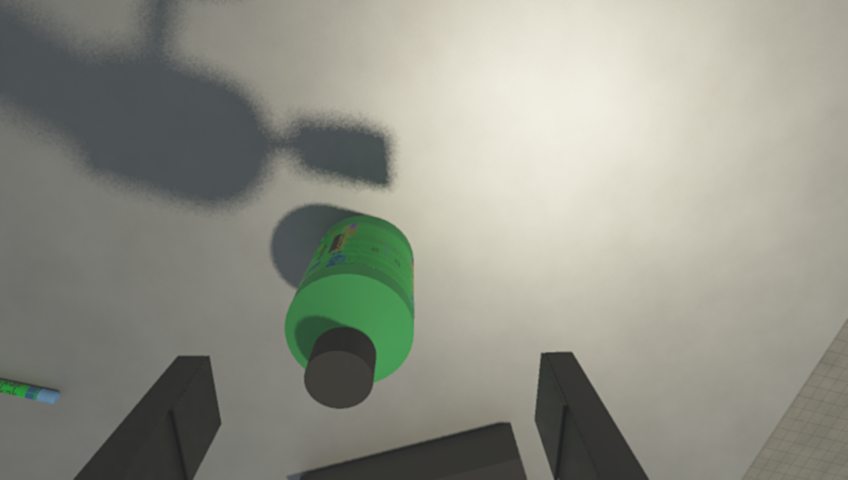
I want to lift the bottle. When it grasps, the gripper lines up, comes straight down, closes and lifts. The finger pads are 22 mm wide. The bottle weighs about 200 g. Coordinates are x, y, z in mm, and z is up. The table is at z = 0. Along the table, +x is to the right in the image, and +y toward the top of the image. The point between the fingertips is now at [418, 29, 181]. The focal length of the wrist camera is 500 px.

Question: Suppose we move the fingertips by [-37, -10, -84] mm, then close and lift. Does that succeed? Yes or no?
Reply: No

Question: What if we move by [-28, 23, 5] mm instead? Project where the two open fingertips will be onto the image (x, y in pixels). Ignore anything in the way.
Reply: [74, 324] and [432, 321]

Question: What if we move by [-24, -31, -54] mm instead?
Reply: [217, 368] and [437, 366]

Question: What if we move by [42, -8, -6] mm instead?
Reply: [379, 396] and [677, 393]
